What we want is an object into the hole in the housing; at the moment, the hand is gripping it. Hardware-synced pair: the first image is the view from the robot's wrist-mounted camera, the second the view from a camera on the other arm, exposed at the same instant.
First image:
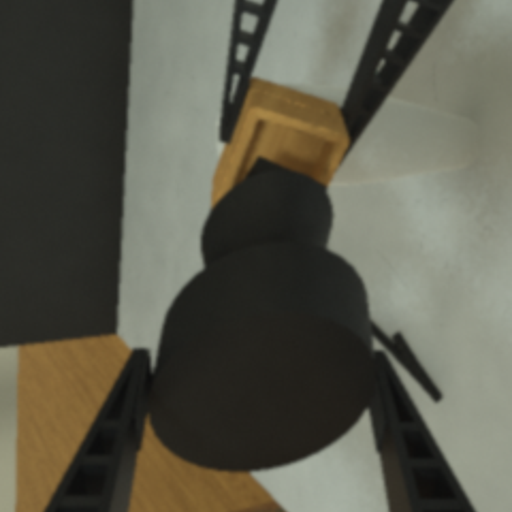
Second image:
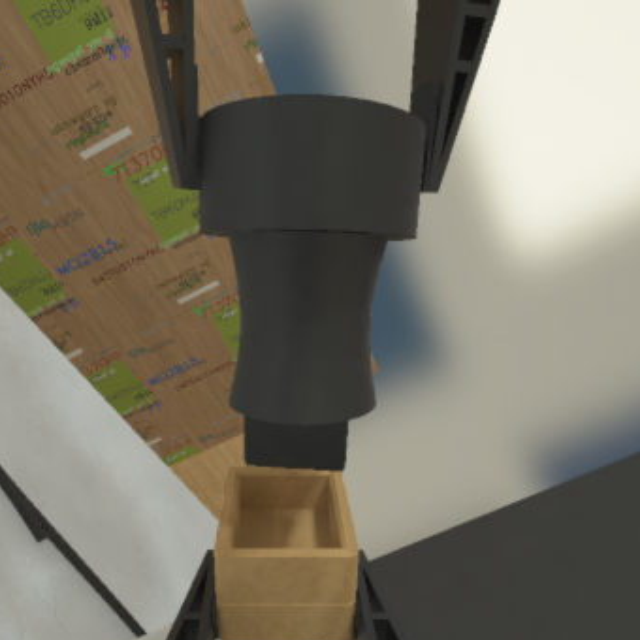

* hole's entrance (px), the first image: (277, 181)
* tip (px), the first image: (266, 207)
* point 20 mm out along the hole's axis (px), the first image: (281, 218)
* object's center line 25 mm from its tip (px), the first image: (263, 270)
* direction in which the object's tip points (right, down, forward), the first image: [0.05, -0.65, 0.76]
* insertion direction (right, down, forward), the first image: [-0.02, -0.56, 0.83]
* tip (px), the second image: (301, 447)
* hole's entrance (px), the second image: (285, 504)
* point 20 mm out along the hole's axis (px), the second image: (285, 425)
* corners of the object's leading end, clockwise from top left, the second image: (267, 428), (345, 433), (342, 471), (247, 465)
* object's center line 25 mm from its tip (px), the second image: (305, 335)
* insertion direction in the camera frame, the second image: [0.00, 0.90, 0.43]
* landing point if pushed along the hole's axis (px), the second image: (300, 502)
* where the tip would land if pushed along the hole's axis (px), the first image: (264, 181)
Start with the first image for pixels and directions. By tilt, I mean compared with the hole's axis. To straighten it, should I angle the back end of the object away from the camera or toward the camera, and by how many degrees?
Toward the camera, 7 degrees
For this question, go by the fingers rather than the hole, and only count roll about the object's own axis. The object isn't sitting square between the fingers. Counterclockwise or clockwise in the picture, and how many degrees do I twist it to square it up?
Counterclockwise, 26°
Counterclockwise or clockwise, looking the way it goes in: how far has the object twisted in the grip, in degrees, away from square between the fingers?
clockwise, 26 degrees
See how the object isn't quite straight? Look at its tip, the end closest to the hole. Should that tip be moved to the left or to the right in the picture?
Left
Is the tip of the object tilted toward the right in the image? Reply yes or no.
yes
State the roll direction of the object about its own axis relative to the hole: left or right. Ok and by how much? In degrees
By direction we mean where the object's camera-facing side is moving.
8 degrees right
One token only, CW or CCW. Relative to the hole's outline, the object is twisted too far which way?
CW
